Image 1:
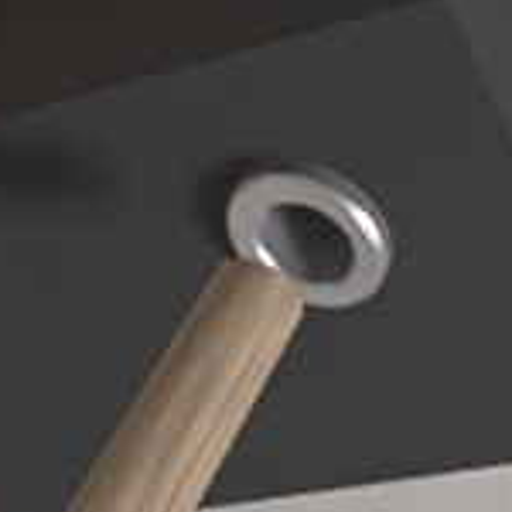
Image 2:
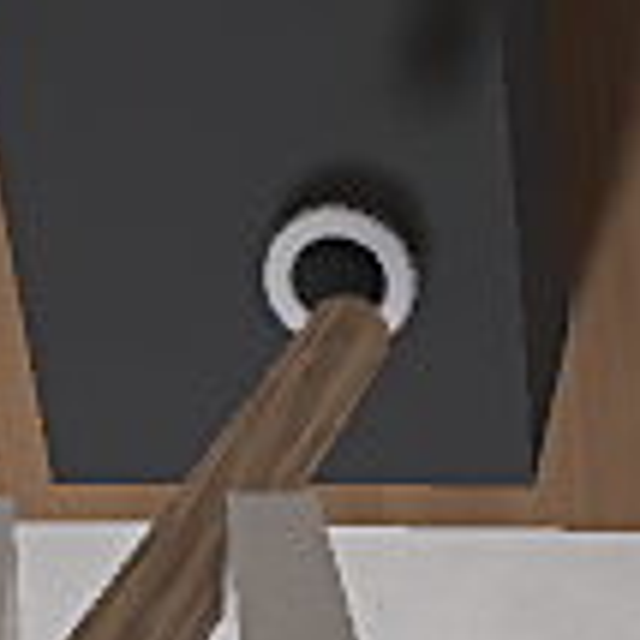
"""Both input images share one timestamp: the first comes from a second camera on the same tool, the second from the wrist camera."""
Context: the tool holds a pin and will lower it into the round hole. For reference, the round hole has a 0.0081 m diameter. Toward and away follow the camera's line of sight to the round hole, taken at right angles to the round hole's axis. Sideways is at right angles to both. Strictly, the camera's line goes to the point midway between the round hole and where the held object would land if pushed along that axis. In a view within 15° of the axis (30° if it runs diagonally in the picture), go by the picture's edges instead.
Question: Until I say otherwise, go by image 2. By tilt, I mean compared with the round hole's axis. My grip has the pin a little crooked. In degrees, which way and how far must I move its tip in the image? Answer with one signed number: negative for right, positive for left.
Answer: 4°
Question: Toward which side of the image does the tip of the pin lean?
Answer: Right
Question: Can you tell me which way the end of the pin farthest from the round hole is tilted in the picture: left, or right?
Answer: Left
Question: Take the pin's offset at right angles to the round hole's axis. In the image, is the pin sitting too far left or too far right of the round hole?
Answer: Right
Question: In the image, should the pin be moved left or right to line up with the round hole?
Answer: Left
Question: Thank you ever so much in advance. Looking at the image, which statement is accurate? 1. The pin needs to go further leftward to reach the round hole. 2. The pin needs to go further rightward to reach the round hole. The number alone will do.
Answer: 1
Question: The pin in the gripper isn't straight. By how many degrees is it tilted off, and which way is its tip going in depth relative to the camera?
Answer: 5°, tip away from the camera
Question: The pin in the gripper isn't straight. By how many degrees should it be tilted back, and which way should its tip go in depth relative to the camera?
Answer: 5°, tip toward the camera
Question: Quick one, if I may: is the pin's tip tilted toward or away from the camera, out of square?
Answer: Away
